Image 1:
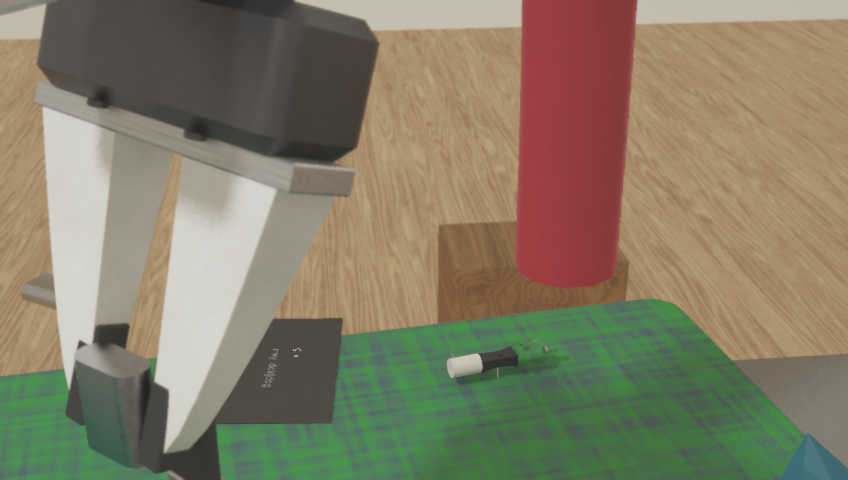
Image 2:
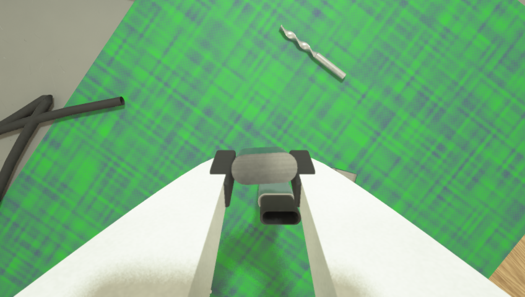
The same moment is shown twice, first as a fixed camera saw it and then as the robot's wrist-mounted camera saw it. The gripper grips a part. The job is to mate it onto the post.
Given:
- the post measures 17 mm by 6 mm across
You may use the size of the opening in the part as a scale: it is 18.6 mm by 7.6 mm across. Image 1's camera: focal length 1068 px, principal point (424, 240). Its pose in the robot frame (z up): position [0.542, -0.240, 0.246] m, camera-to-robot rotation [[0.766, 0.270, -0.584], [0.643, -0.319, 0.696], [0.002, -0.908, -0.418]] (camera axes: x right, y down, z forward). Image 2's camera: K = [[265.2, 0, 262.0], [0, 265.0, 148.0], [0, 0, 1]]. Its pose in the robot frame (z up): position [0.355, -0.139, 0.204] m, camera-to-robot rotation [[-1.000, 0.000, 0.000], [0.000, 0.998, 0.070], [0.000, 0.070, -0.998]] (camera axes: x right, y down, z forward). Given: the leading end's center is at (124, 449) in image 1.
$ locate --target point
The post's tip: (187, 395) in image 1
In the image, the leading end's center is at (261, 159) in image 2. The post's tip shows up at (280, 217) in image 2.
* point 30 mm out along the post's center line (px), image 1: (176, 290)
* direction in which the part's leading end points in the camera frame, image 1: [0.02, 0.92, 0.38]
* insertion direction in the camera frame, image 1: [0.00, 0.91, 0.42]
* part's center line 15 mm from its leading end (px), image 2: (263, 164)
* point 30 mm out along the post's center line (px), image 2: (287, 250)
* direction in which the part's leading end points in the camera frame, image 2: [-0.04, -0.09, 1.00]
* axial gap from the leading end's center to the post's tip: 1 mm
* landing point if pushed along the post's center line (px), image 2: (261, 159)
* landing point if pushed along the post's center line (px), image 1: (125, 451)

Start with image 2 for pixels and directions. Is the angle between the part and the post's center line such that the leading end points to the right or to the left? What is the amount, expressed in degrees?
2° left

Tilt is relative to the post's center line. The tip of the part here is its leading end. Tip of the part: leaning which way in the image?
Left

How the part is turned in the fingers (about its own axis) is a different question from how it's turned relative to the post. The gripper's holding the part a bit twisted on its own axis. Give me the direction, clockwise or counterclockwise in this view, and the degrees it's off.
Counterclockwise, 3°

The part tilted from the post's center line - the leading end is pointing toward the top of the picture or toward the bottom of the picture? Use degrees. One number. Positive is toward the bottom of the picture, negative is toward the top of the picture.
-1

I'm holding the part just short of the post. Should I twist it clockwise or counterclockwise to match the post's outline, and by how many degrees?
Clockwise, 3 degrees.

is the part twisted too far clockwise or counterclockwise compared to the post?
counterclockwise

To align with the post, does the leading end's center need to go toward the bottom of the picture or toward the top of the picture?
down

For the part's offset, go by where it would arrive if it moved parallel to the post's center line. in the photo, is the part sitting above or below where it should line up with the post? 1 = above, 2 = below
1

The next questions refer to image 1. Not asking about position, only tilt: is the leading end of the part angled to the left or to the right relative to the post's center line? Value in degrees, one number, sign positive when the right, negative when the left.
0

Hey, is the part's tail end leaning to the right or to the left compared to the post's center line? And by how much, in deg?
0°
